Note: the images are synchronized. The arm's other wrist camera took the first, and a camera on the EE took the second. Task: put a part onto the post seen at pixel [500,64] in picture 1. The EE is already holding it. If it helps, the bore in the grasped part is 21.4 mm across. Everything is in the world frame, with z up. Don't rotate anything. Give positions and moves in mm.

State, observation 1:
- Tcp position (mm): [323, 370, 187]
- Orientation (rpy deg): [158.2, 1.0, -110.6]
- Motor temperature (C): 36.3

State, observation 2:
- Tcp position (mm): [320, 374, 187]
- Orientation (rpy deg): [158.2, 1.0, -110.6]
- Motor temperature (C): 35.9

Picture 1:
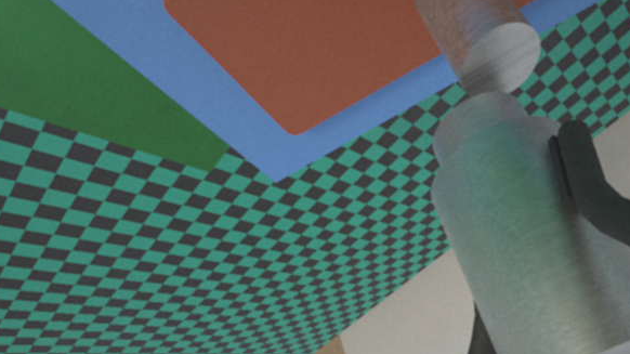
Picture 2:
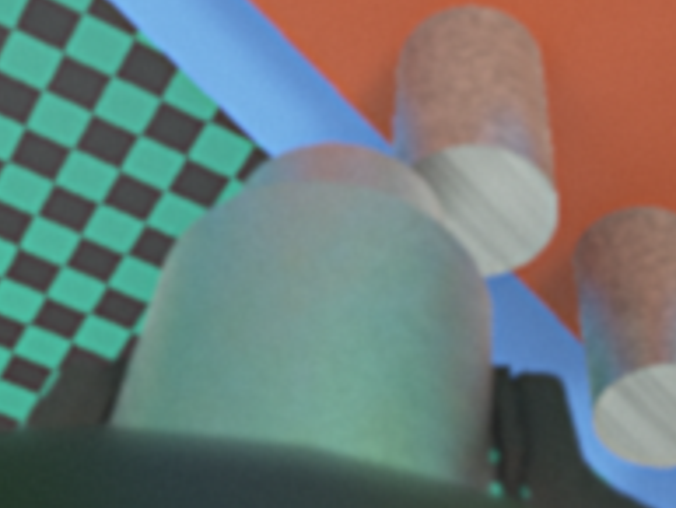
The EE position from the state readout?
[320, 374, 187]
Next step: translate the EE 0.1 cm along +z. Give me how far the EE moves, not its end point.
[0, 0, 1]
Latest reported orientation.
[158.2, 1.0, -110.6]
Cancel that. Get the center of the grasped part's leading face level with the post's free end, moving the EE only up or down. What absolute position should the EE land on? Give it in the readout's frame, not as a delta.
[320, 374, 182]
